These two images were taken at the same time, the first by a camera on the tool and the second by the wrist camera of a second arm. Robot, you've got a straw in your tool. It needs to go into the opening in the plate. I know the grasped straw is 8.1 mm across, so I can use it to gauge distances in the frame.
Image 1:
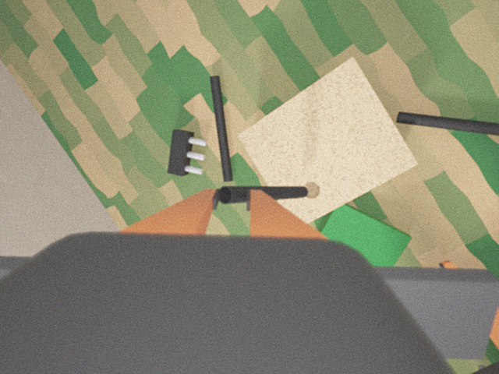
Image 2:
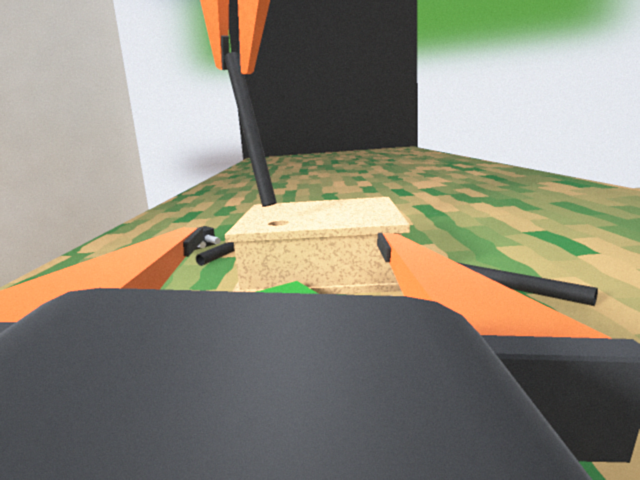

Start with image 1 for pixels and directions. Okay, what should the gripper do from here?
Tilt the straw's tail end 19° right and 8° down in the image, pivoting on its tip. Move the straw 5 mm right. Then guide it straight in.
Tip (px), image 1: (302, 192)
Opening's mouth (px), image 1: (311, 190)
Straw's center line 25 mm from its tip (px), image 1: (285, 192)
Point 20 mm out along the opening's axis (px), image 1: (309, 195)
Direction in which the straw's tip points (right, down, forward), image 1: [0.54, -0.01, 0.84]
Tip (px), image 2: (269, 204)
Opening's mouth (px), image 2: (278, 223)
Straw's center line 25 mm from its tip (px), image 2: (258, 160)
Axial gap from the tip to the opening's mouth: 9 mm
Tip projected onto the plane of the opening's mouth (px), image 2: (271, 222)
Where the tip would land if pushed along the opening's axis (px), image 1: (303, 189)
